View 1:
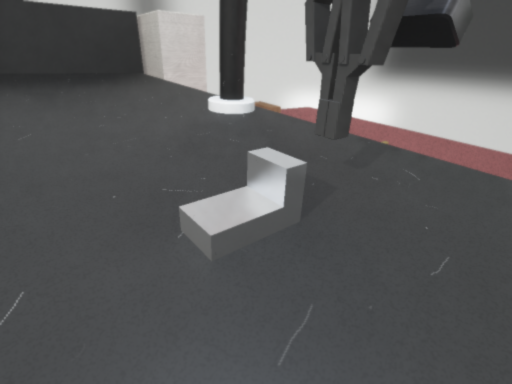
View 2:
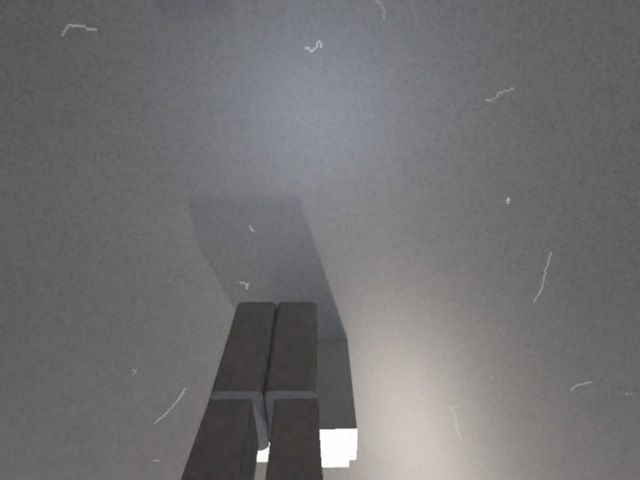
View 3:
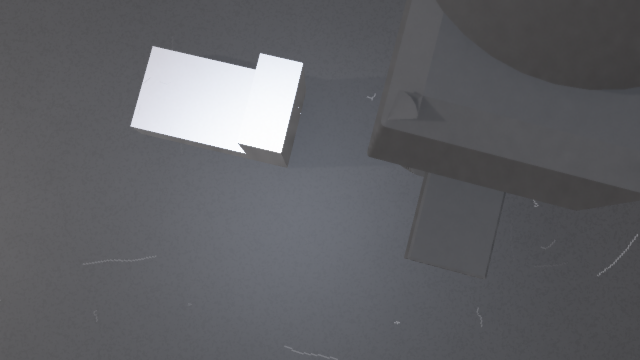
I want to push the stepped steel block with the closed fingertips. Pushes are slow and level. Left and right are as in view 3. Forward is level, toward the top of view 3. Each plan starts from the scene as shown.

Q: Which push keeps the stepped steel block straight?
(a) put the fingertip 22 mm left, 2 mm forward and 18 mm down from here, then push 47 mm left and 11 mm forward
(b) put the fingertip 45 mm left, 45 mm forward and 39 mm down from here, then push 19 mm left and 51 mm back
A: (a)

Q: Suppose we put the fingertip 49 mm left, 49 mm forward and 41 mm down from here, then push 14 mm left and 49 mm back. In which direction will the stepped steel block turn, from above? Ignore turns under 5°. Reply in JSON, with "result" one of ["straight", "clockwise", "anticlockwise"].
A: {"result": "clockwise"}

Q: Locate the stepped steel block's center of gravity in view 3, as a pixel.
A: (234, 108)

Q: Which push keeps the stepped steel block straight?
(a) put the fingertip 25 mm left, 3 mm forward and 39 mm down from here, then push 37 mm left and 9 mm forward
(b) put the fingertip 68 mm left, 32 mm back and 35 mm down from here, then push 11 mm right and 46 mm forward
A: (a)

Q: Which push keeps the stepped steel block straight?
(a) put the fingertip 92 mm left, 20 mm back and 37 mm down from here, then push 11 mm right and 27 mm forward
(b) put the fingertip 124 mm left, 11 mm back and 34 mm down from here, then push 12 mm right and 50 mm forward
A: (a)

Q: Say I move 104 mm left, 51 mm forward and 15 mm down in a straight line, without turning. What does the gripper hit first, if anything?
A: The stepped steel block

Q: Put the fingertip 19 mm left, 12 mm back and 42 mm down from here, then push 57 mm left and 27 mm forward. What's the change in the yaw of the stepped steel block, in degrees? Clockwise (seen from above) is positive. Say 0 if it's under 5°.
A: 0

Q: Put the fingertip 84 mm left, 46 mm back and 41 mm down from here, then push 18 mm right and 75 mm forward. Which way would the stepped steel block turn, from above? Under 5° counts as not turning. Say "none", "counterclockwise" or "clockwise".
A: counterclockwise

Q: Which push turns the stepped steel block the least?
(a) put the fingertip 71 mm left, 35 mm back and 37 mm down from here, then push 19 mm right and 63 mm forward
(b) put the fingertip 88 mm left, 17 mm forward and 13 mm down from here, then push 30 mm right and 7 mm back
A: (b)

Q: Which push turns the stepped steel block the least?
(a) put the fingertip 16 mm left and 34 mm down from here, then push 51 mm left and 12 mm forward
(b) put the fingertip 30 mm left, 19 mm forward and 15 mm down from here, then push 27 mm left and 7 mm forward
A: (a)
